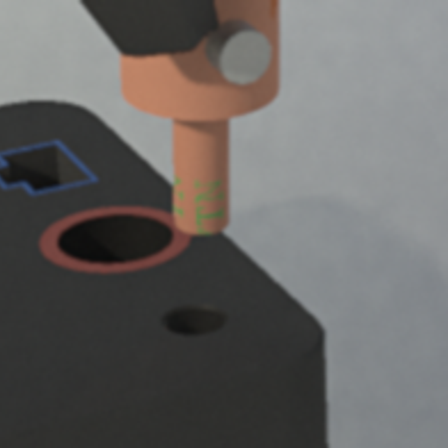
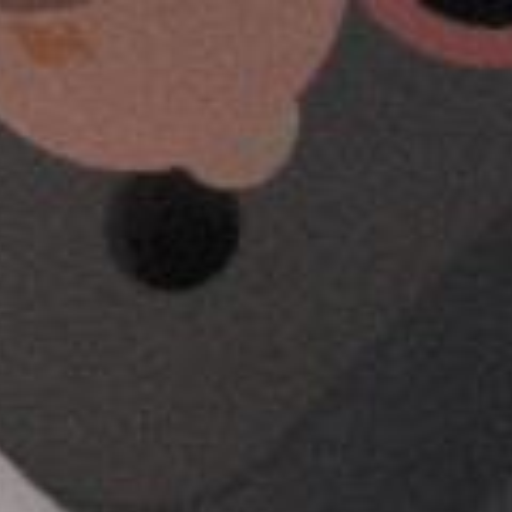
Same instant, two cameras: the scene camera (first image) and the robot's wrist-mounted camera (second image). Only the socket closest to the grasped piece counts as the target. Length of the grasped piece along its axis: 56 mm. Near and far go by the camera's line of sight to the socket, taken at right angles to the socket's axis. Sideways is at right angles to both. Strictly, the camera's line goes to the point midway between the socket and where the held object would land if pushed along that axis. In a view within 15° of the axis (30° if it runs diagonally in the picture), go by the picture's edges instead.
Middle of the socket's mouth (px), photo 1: [194, 319]
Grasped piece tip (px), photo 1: [202, 222]
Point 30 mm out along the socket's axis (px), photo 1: [177, 44]
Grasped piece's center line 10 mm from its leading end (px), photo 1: [201, 133]
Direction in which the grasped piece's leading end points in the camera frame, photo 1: [0.00, 0.81, 0.59]
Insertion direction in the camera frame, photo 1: [0.04, 0.82, 0.57]
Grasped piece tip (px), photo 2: [235, 126]
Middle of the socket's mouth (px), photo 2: [175, 224]
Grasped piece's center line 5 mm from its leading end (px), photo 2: [206, 75]
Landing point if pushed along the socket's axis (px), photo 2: [277, 209]
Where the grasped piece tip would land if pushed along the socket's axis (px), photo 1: [206, 297]

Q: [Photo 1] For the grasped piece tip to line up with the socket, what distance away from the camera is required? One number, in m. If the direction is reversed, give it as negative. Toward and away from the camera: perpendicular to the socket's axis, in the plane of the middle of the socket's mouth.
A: -0.005

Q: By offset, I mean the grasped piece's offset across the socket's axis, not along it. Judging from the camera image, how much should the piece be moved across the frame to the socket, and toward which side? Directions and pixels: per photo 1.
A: 1 mm toward the left

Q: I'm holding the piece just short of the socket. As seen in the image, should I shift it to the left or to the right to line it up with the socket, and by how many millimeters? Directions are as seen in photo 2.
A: To the left, 5 mm

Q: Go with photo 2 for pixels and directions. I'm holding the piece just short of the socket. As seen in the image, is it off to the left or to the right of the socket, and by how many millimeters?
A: To the right, 5 mm
